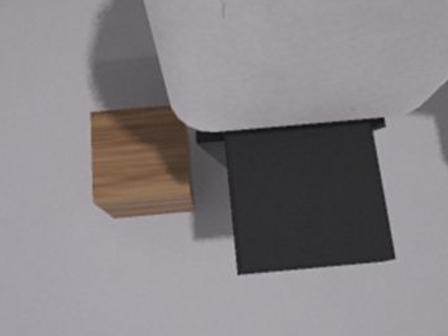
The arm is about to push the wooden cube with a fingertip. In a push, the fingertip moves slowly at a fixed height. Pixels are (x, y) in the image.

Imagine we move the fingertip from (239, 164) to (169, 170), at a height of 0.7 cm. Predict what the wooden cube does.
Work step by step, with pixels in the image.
In the image, it goes mostly left.
The center of mass is at (146, 165). Projected to the push's height, it's at (150, 171).
The push's line passes through the center of mass.
Pushing left, through the center of mass, slides it with almost no turn.
Answer: It slides along with almost no turn.
